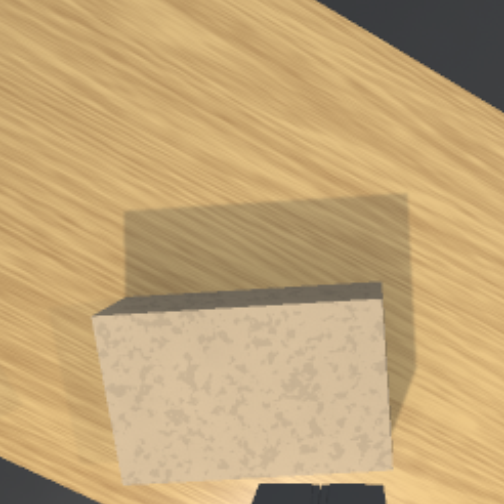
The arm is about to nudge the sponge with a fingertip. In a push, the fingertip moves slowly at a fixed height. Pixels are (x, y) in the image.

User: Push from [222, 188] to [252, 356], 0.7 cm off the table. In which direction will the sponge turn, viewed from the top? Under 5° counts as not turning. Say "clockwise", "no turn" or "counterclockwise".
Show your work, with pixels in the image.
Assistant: In the image, it goes mostly down.
The center of mass is at [255, 381]. Projected to the push's height, it's at [259, 373].
The push's line passes through the center of mass.
Pushing down, through the center of mass, slides it with almost no turn.
Answer: no turn
